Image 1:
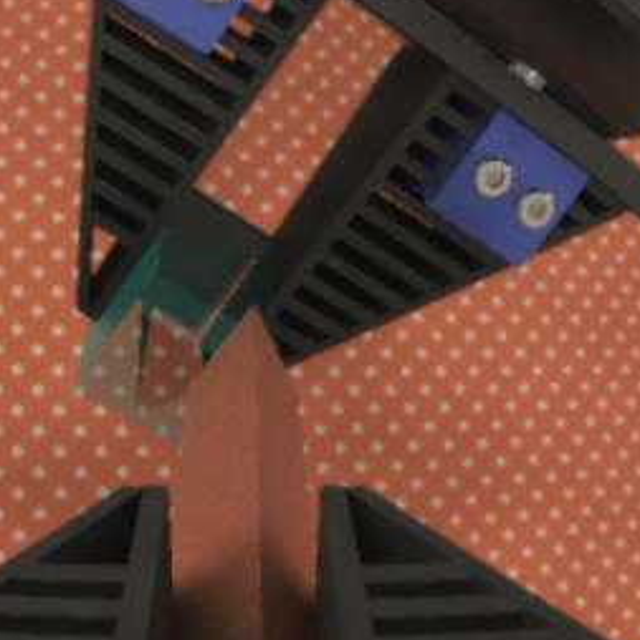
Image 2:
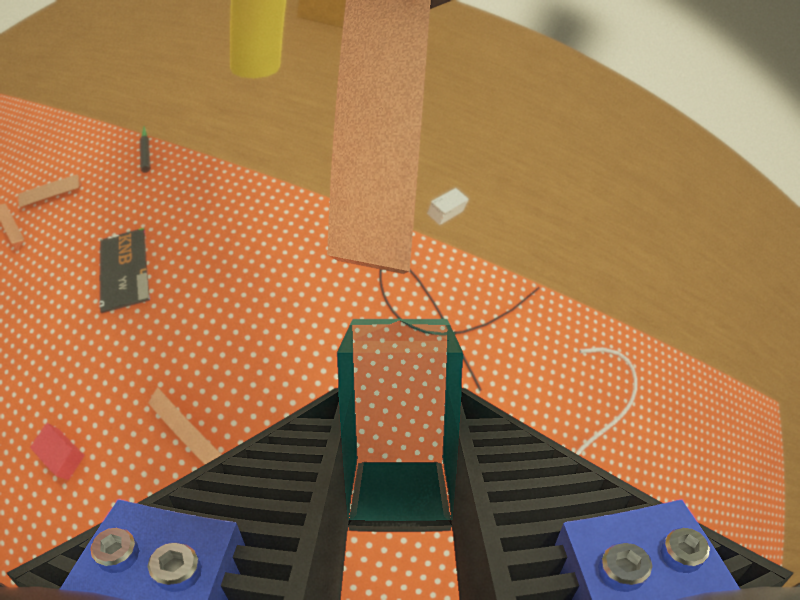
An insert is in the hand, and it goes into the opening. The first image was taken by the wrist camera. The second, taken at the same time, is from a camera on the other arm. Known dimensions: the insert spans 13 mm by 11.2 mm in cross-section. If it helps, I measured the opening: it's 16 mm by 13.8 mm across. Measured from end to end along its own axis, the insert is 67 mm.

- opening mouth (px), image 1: (173, 368)
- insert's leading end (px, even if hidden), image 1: (246, 360)
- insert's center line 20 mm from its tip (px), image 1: (247, 445)
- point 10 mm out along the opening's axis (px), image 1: (169, 411)
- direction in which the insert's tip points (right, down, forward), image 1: [-0.02, -0.36, 0.93]
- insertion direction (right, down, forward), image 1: [-0.02, -0.47, 0.88]
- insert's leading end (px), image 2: (381, 264)
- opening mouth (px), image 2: (399, 333)
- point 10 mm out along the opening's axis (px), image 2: (399, 275)
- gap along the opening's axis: 13.2 mm
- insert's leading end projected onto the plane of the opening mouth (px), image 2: (382, 358)
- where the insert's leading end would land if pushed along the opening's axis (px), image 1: (245, 306)
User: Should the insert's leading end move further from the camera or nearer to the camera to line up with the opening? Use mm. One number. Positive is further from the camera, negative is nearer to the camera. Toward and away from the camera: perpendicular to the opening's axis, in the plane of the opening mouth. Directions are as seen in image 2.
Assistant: 13.0
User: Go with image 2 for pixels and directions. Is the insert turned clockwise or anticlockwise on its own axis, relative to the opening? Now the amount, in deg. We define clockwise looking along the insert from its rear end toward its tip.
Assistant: 31.3° clockwise
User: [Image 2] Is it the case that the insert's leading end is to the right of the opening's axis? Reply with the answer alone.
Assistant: no
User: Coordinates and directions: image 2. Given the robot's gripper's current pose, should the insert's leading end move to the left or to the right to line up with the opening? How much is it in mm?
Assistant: 2.7 mm right
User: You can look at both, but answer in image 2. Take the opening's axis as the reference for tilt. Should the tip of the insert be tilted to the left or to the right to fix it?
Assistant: The tip should be tilted to the right.
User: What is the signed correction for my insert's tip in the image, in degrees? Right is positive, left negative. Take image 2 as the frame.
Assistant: 4.1°
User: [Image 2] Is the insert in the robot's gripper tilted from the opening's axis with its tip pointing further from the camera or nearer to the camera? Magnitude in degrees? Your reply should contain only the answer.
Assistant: 5.2° further
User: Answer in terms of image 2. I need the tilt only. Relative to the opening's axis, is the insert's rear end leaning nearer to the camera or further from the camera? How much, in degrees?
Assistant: 5.2° nearer
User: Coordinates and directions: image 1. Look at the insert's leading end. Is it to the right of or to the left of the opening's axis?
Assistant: right
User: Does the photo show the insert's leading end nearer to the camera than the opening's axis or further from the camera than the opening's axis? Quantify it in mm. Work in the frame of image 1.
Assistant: 9.8 mm nearer
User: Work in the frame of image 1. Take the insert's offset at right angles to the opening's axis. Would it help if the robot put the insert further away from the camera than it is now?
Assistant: Yes
